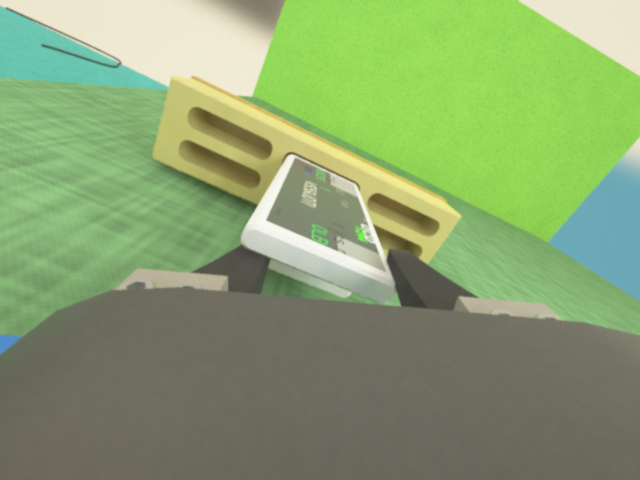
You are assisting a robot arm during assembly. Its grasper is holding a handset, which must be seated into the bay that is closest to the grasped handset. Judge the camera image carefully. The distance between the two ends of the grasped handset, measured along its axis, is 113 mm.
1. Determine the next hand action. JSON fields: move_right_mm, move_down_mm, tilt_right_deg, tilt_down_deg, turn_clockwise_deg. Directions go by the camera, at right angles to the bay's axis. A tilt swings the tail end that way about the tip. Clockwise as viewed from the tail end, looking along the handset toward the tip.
{"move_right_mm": -0.3, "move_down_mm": 0.8, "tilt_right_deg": 0, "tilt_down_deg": 0, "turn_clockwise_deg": 0}
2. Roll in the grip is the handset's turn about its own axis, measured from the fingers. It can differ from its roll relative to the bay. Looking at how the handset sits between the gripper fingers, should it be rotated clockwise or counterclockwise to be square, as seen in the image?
Counterclockwise
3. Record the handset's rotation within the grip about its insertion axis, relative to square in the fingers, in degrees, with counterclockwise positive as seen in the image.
-20°
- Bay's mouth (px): (321, 176)
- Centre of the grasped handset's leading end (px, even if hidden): (321, 175)
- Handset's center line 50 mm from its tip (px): (321, 200)
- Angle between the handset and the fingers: 1°
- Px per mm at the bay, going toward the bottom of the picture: 1.6
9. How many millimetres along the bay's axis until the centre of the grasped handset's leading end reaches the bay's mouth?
Can't tell exactly when looking along the axis: probably 0 to 17 mm. A look from the side would settle it.
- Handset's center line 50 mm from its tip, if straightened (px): (321, 200)
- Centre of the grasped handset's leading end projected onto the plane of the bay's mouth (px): (321, 175)
